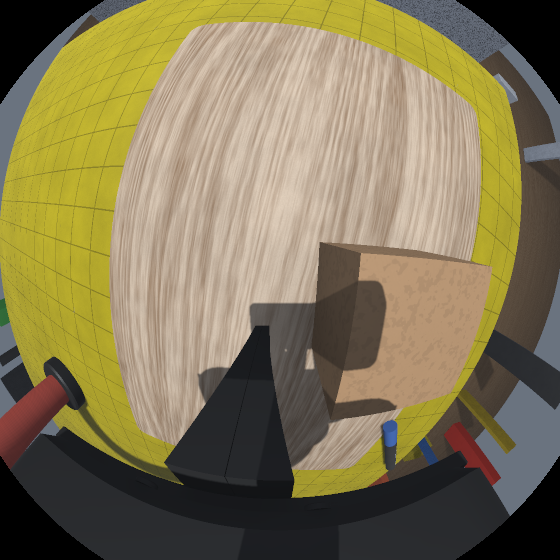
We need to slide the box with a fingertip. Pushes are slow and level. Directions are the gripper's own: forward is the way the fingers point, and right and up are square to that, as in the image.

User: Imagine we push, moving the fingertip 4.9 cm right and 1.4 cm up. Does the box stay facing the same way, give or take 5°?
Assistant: Yes
